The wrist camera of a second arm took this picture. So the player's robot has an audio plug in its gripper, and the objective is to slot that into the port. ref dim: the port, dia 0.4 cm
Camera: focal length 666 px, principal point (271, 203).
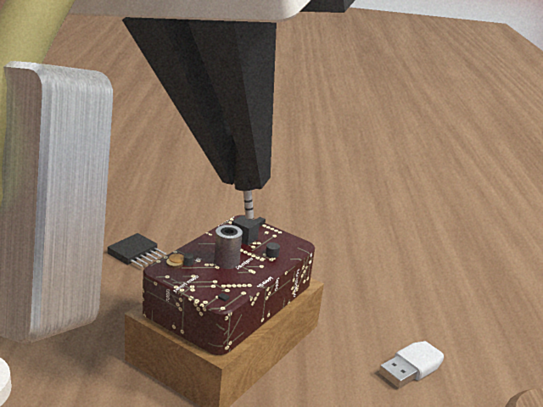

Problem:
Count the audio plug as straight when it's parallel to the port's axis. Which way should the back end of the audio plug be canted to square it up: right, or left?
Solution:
It should be canted right.
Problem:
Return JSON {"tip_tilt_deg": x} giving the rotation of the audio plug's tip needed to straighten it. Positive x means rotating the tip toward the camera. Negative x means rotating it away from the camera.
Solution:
{"tip_tilt_deg": -6.1}
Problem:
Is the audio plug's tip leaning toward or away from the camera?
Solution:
It's leaning toward the camera.
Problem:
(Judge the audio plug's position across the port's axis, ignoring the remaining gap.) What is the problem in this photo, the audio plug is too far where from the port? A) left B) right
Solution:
B
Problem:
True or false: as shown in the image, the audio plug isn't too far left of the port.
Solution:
True
